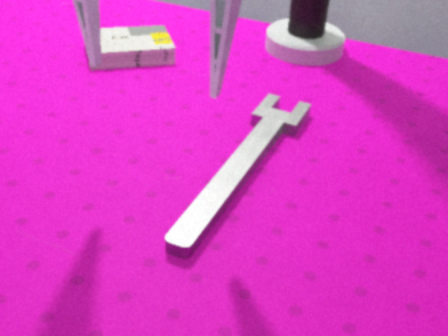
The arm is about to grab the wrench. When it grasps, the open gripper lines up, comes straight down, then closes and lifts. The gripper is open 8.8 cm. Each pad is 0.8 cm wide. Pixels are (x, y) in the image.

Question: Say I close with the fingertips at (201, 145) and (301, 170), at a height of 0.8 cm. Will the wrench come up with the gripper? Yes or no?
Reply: Yes
